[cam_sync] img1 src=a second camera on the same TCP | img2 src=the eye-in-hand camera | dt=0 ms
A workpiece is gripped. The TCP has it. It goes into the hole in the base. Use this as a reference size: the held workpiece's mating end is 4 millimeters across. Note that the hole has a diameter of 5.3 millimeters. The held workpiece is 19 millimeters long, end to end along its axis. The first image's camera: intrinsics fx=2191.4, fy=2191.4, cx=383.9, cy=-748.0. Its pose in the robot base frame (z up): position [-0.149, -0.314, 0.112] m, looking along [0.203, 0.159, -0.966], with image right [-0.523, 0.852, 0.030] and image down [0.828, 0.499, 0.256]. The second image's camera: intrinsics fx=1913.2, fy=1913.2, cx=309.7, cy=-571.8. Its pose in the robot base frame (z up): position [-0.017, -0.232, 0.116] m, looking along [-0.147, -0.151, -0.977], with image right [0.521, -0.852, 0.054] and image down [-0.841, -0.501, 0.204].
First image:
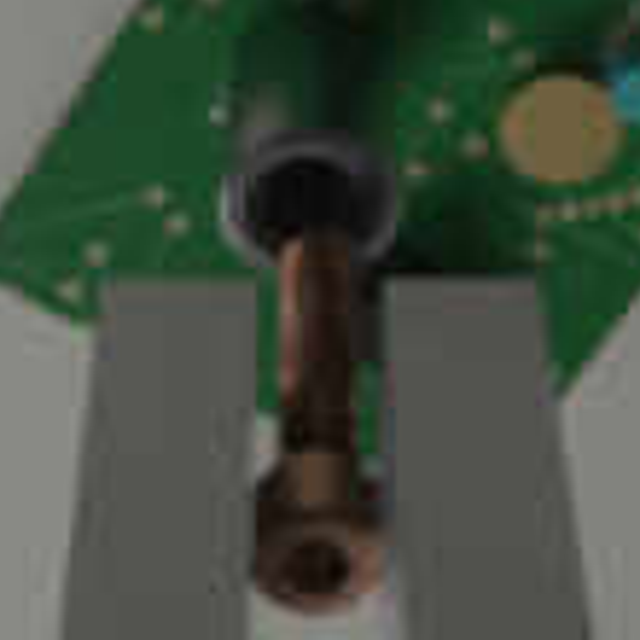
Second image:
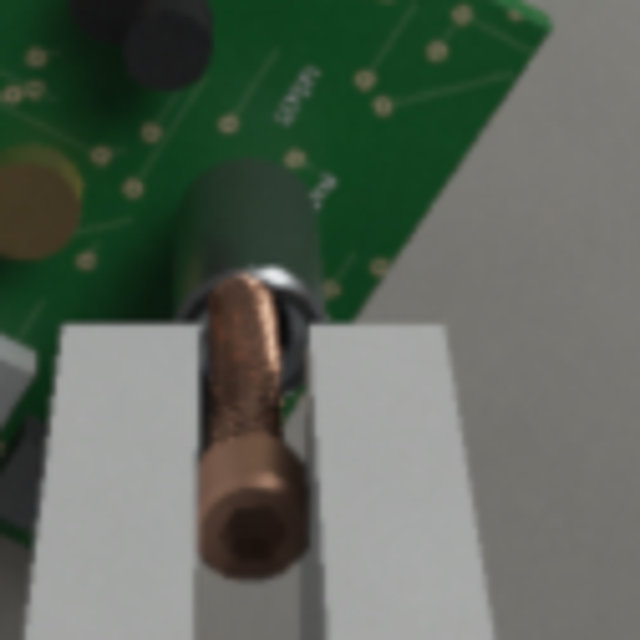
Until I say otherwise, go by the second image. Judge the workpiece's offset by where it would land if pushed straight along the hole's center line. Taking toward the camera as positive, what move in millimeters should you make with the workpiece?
-3 mm
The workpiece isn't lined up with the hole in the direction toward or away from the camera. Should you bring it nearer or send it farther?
Farther
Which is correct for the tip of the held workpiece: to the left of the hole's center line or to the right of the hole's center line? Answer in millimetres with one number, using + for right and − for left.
-1
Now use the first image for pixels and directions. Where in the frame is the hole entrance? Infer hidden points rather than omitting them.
(310, 210)
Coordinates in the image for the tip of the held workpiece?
(321, 258)
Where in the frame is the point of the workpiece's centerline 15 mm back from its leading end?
(316, 497)
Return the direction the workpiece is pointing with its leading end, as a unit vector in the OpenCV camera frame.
[-0.01, -0.29, 0.96]
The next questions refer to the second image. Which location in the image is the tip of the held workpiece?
(240, 304)
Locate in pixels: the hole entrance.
(250, 341)
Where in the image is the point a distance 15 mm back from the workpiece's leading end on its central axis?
(250, 481)
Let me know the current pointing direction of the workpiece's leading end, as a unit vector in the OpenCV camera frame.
[-0.07, -0.17, 0.98]
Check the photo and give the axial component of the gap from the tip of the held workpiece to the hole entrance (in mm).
0 mm
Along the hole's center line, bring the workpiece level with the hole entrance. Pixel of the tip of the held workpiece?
(240, 301)
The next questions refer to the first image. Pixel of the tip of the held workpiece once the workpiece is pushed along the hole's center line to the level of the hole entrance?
(321, 255)
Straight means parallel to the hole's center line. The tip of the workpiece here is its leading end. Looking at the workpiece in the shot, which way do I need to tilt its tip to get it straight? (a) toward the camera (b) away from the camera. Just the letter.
b
